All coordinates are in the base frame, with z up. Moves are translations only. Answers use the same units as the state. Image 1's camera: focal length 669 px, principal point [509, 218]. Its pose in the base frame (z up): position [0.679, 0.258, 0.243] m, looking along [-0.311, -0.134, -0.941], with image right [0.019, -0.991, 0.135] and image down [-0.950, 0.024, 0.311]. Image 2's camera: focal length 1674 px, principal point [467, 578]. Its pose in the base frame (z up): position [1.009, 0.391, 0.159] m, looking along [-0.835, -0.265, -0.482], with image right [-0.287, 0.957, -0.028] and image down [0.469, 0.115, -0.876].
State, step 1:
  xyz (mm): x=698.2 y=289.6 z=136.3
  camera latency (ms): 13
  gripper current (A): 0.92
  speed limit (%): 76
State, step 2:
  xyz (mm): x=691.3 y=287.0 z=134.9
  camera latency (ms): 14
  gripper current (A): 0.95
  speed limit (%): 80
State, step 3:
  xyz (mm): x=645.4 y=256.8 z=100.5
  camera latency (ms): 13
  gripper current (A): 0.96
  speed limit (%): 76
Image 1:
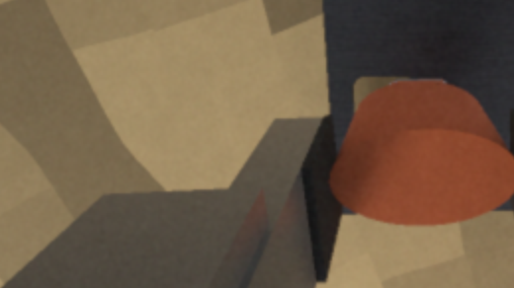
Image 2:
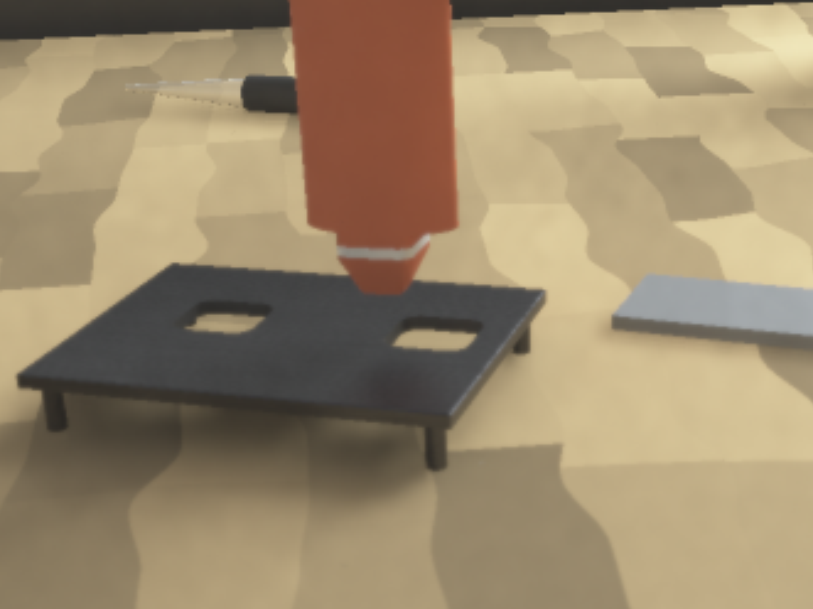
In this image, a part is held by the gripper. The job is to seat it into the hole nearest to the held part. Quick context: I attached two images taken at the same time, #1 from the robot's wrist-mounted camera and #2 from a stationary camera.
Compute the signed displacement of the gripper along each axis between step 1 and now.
x=-52.8 y=-32.8 z=-35.8

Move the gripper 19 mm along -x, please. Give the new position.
x=626.4 y=256.8 z=100.5
